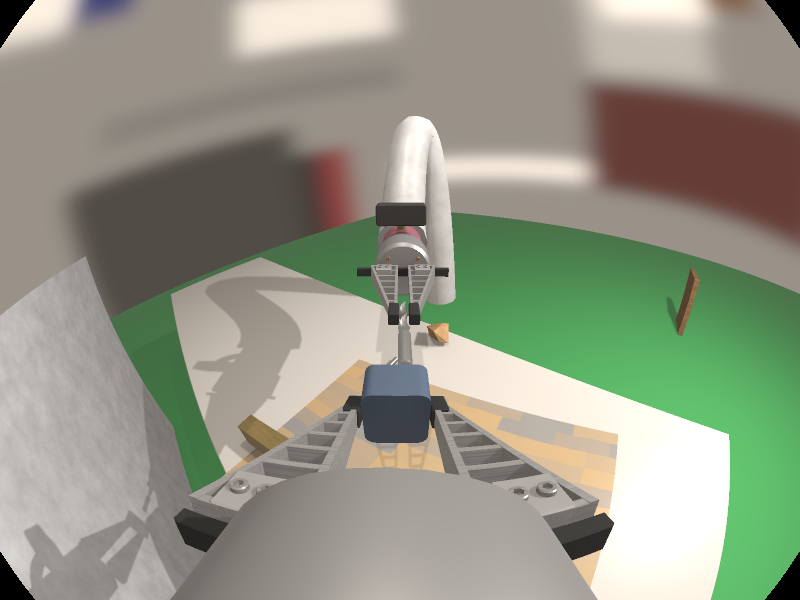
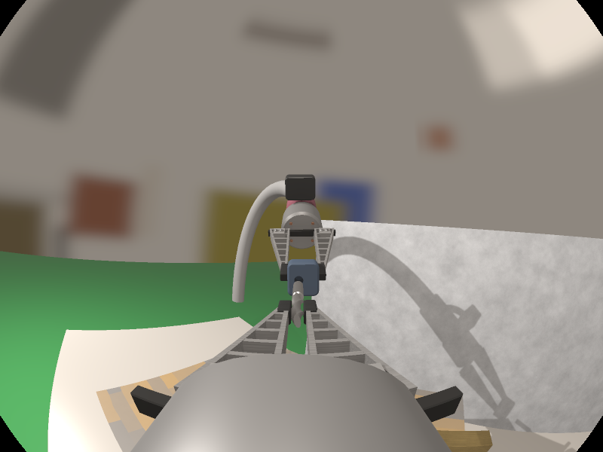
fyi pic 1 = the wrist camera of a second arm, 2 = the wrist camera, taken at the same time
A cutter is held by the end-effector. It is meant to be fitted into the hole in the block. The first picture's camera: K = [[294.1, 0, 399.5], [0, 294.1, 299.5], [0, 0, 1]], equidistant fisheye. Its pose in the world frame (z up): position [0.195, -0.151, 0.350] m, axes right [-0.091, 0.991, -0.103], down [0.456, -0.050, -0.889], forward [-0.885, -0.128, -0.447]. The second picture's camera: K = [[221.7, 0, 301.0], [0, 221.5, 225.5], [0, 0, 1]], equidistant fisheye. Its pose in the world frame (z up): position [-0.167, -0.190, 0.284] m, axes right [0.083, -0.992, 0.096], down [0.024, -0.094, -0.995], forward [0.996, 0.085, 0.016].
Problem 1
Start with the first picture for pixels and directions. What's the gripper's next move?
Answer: It's lined up and straight, so push it straight in.
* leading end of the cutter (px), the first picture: (405, 366)
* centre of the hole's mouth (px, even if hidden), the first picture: (404, 388)
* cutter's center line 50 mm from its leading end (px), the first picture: (404, 326)
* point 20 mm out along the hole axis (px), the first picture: (404, 367)
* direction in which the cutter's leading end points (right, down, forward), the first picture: [0.00, 0.43, -0.90]
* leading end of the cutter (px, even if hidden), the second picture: (298, 285)
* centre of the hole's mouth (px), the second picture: (298, 280)
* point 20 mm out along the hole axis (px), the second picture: (298, 285)
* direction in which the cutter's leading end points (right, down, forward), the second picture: [-0.01, 0.00, 1.00]
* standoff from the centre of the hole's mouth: 21.1 mm
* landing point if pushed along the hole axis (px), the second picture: (298, 280)
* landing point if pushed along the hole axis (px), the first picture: (405, 388)
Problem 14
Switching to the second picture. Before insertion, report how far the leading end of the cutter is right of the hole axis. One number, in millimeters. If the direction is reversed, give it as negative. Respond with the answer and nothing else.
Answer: -0.4
